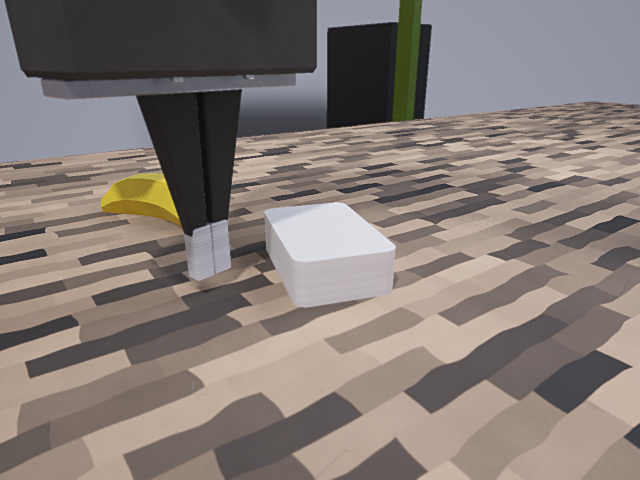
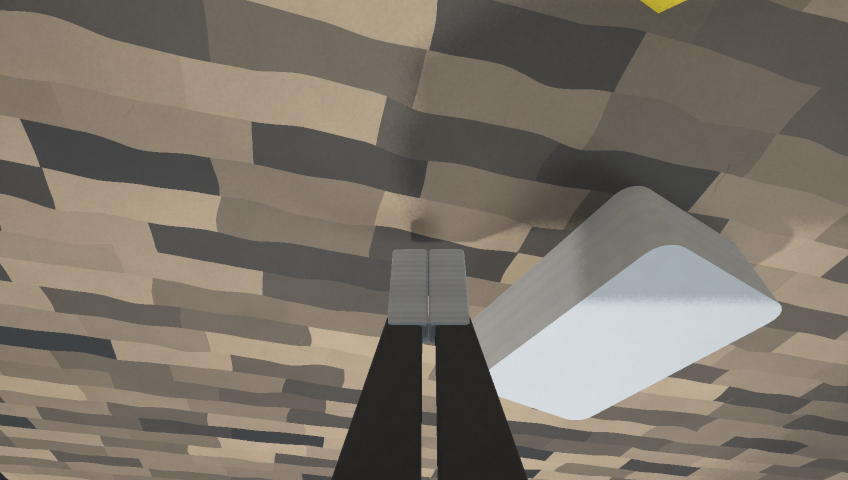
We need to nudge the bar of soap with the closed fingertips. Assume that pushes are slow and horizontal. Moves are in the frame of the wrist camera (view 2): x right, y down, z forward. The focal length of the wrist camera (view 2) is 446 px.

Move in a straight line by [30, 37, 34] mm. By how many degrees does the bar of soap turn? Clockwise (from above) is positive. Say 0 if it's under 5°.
-30

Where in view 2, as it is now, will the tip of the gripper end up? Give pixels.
[512, 358]
